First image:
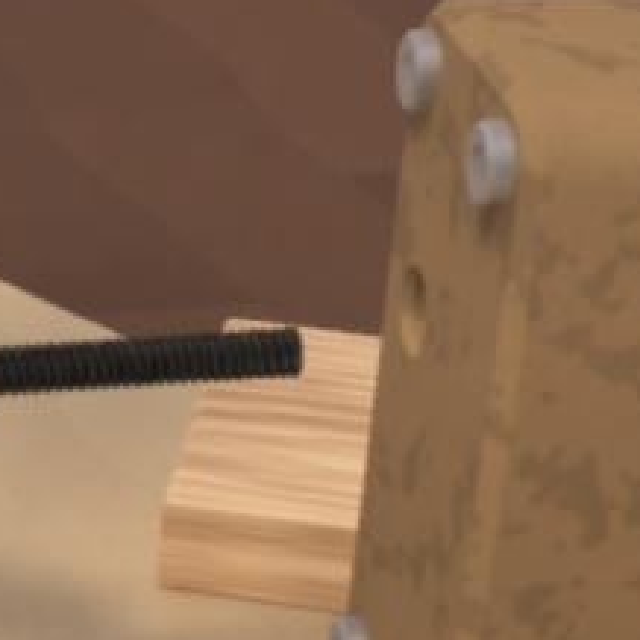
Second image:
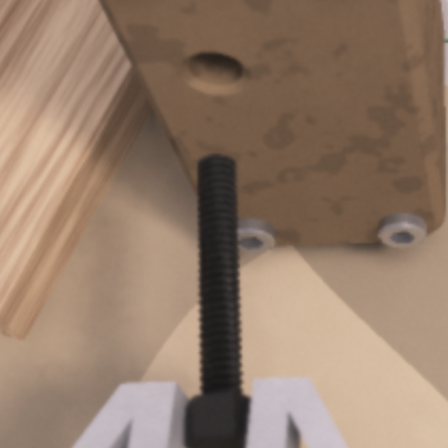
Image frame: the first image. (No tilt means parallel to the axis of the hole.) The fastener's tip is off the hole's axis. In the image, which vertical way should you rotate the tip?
Down
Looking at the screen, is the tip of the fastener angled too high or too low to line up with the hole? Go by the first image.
Too high
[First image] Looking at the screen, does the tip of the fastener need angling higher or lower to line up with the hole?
Lower
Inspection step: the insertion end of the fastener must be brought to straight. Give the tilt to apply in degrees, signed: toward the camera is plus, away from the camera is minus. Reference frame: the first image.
5°
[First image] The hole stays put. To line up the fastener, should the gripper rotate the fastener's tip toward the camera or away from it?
Rotate the tip 5° toward the camera.
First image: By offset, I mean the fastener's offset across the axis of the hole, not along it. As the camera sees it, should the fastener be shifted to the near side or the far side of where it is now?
the near side
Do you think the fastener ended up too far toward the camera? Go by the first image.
No
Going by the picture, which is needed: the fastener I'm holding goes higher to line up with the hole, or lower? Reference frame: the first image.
higher
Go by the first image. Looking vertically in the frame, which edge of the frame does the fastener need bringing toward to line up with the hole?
The top edge
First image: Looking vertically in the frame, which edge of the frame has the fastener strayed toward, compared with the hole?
The bottom edge
